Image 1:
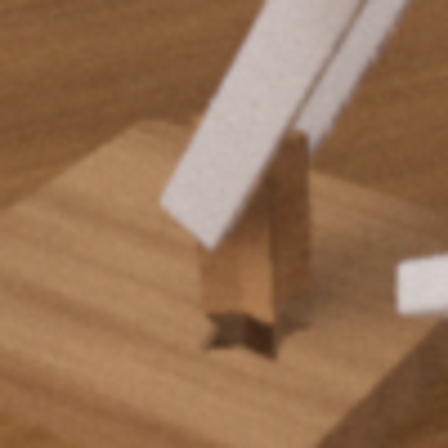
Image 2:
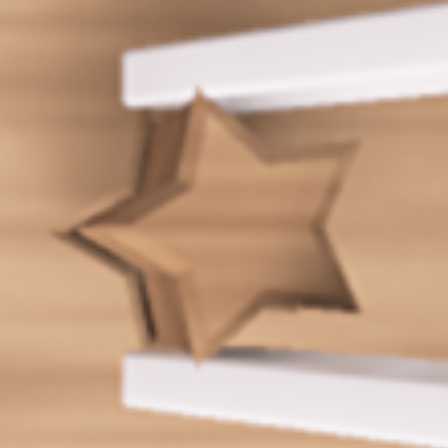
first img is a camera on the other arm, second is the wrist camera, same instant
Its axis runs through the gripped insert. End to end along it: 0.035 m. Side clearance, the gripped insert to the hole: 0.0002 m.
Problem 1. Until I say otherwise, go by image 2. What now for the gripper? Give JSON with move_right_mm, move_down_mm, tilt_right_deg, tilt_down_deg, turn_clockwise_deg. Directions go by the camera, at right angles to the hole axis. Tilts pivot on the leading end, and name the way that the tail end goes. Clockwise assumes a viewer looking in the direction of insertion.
{"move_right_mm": 0.0, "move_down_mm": 0.1, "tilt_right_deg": 0, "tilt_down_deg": 0, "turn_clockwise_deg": 0}
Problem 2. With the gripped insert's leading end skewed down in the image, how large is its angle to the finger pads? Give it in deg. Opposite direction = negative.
0
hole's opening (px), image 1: (253, 323)
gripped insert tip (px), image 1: (252, 297)
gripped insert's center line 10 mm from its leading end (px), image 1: (249, 251)
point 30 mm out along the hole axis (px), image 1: (245, 182)
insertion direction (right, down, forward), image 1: [-0.04, 0.76, 0.65]
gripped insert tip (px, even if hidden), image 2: (194, 229)
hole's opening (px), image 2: (187, 231)
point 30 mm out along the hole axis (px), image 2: (227, 230)
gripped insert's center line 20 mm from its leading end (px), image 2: (221, 228)
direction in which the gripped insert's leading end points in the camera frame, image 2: [-0.12, 0.00, 0.99]
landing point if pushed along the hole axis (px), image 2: (188, 230)
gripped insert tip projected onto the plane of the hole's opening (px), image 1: (254, 323)
